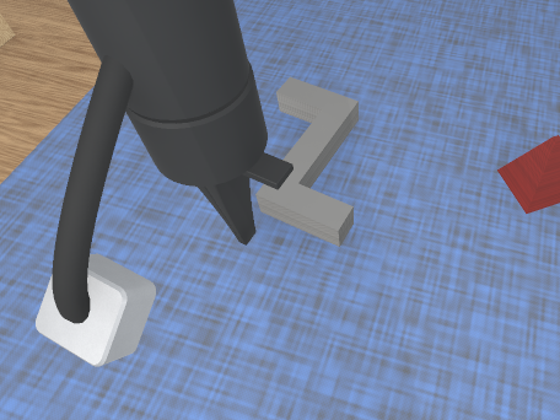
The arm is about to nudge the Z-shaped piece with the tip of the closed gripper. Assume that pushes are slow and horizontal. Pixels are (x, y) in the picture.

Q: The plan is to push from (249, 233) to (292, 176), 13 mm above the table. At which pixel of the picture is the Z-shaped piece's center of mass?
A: (312, 153)

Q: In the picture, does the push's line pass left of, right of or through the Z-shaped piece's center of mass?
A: Through it

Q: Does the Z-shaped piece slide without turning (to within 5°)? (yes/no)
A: yes
